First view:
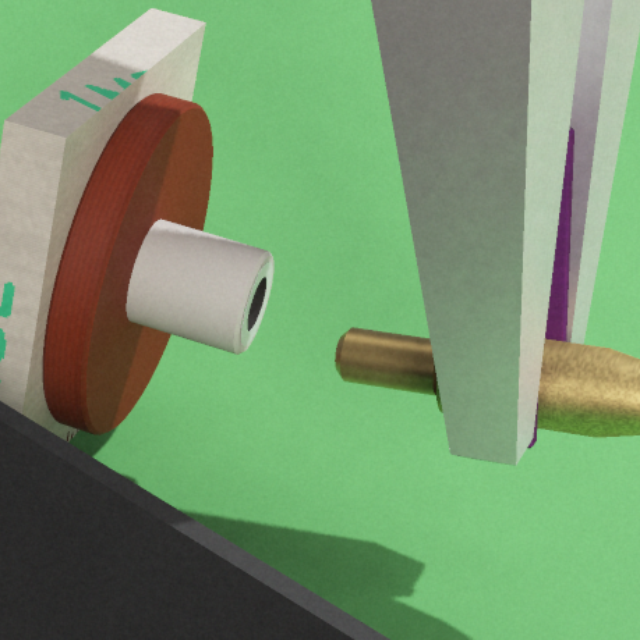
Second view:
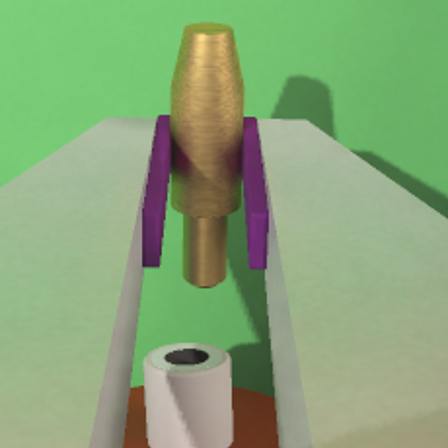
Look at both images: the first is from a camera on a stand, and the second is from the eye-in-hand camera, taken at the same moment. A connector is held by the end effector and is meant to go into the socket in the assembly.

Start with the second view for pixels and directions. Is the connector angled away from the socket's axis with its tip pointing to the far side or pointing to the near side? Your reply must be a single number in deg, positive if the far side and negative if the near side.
11

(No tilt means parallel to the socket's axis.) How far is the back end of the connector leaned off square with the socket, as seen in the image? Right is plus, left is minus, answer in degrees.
3°

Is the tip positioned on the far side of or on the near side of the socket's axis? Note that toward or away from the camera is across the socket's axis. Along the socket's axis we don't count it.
far side

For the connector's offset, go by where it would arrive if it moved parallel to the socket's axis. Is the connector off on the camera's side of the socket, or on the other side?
the other side
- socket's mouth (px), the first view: x=256, y=303
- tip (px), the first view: x=341, y=353
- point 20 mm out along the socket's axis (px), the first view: x=447, y=361
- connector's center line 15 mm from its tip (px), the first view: x=489, y=375
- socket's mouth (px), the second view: x=186, y=357
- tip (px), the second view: x=204, y=281
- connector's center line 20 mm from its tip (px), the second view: x=206, y=133
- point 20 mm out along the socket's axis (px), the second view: x=180, y=207
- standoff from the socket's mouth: 10.0 mm
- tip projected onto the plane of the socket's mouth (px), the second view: x=206, y=353
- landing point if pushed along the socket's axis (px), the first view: x=246, y=324

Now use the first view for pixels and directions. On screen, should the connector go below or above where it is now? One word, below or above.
above

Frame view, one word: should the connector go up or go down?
up
